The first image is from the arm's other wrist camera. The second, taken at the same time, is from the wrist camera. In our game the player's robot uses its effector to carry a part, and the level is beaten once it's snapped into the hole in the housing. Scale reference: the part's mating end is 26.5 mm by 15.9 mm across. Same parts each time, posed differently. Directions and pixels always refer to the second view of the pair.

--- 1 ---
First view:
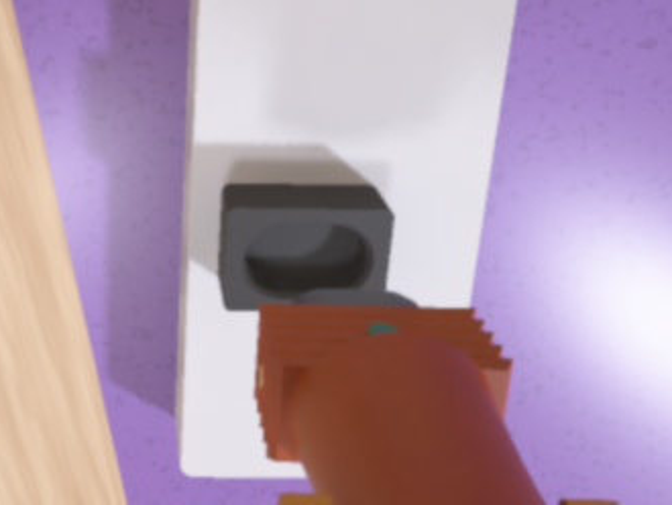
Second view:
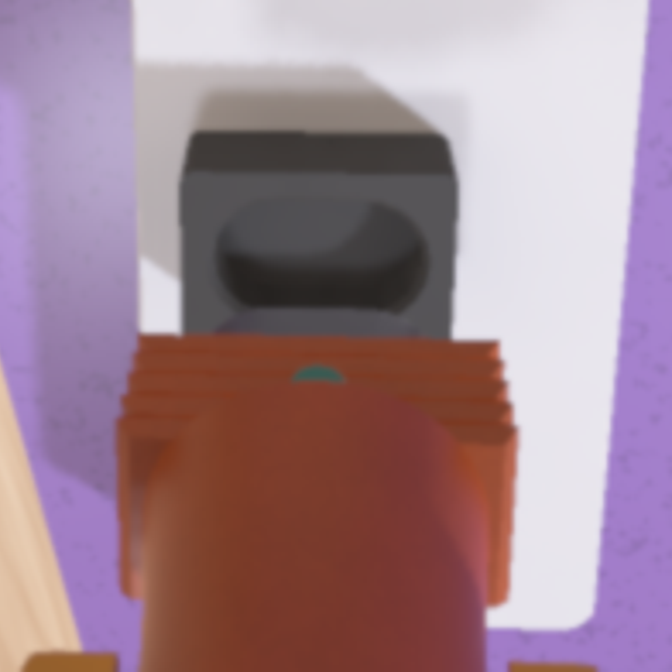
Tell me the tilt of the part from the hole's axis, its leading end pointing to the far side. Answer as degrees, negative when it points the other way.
1.8

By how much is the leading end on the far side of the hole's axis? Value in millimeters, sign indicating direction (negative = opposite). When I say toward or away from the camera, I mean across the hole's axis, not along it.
-7.7

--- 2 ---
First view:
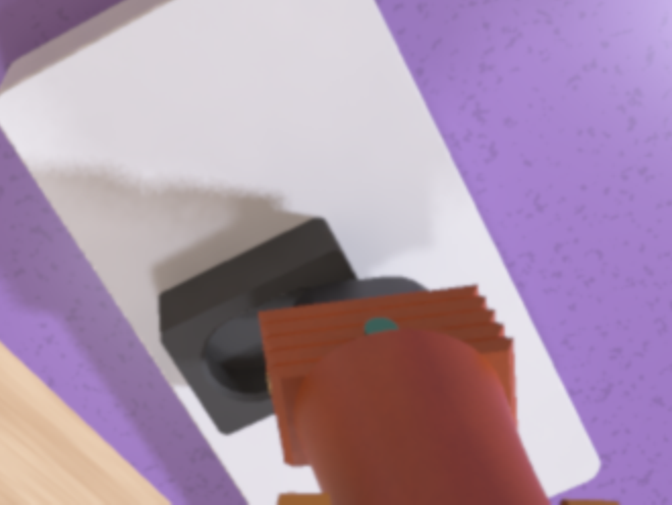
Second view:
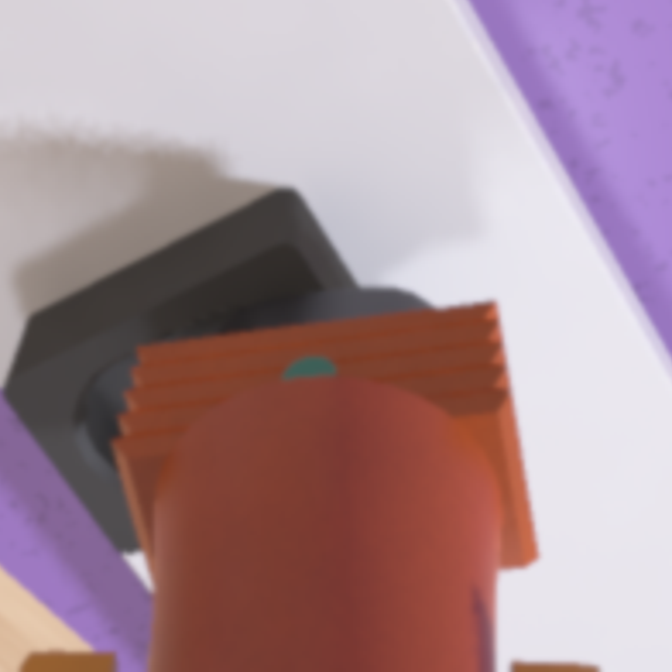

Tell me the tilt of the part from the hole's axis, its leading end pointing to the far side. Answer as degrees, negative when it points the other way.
-1.7

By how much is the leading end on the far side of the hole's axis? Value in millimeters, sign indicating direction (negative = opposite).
-8.1

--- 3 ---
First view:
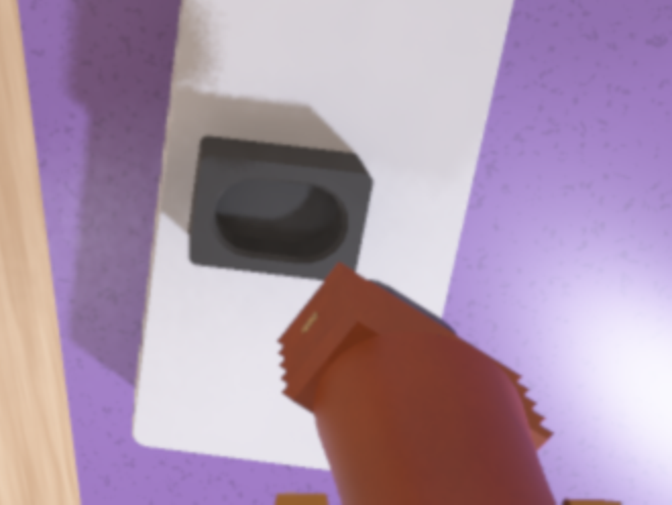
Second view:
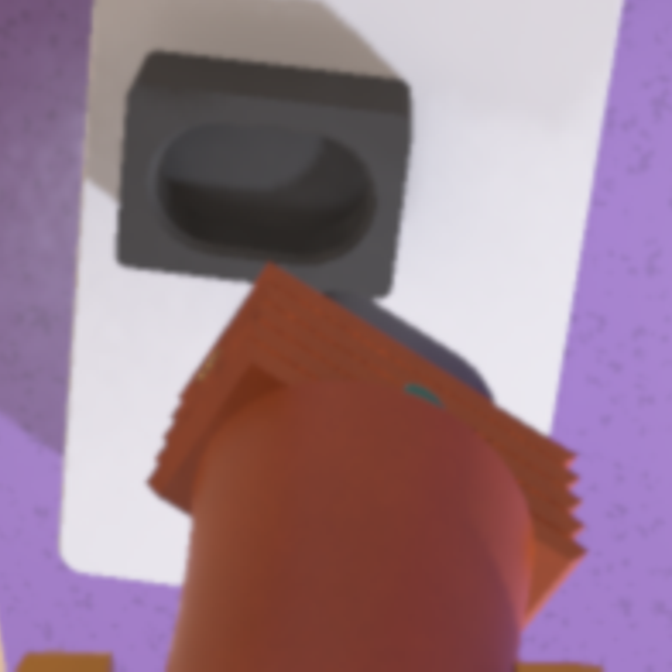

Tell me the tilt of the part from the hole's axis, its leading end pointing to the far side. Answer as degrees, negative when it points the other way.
0.2

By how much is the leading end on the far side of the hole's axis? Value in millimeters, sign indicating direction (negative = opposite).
4.2

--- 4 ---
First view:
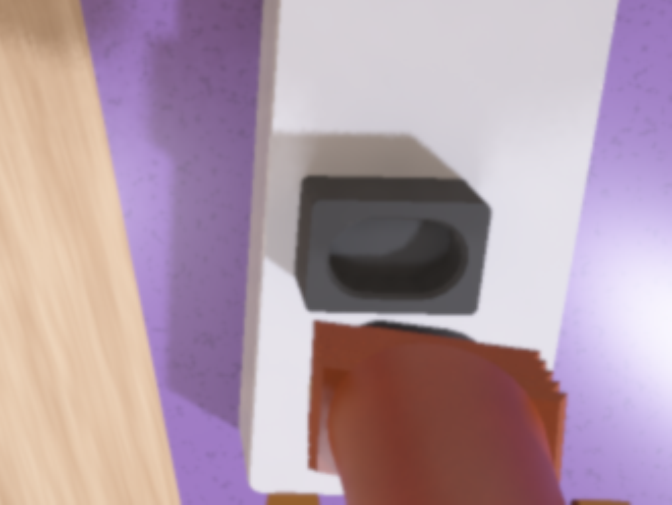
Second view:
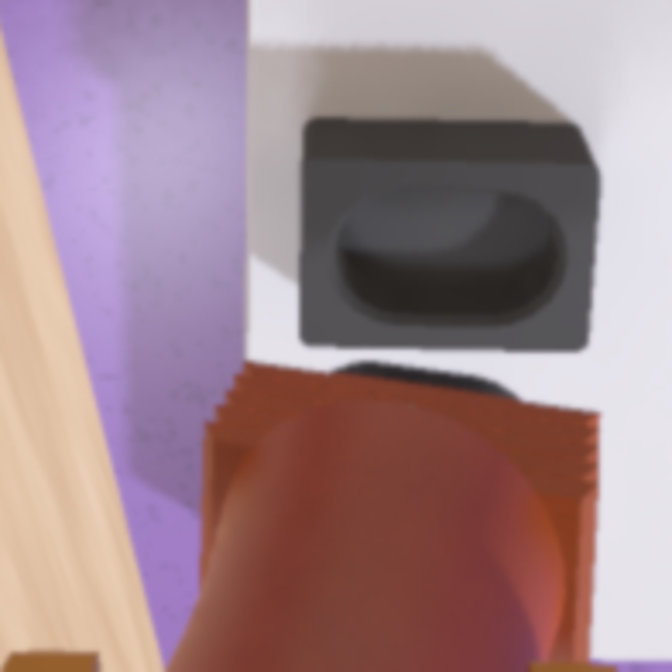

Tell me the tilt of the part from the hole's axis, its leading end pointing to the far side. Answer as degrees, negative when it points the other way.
11.8

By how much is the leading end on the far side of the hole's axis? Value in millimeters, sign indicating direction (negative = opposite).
5.4

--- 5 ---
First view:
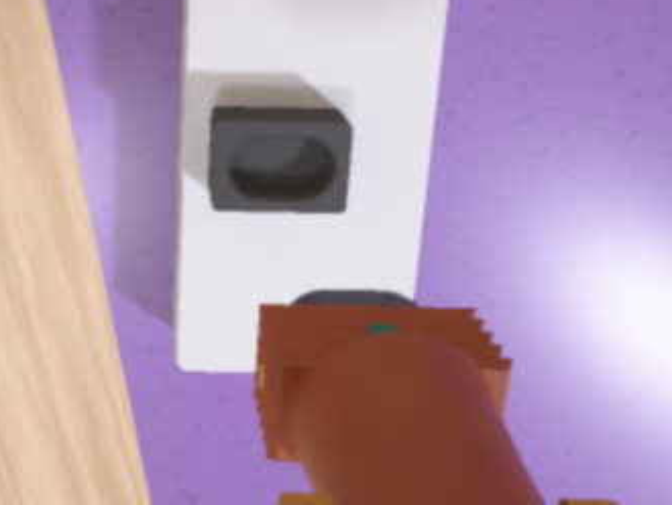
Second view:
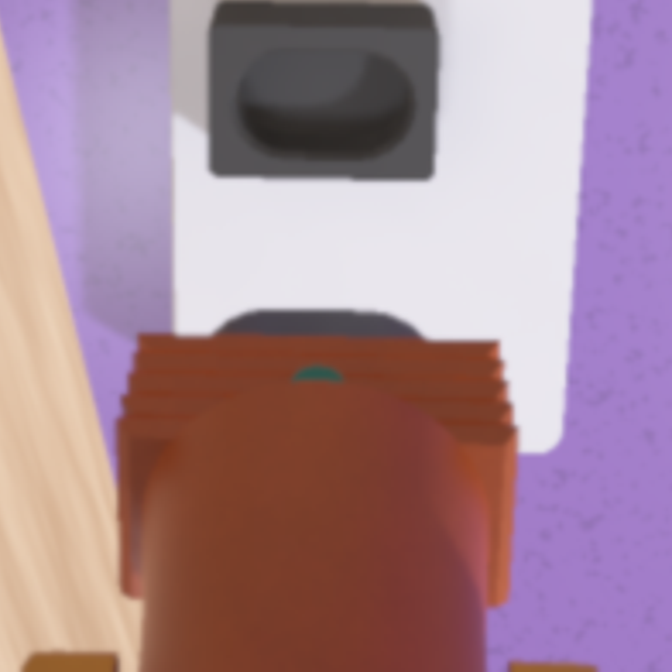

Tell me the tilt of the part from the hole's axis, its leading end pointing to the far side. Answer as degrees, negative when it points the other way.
0.0

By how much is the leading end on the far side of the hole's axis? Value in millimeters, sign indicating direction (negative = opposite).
0.0
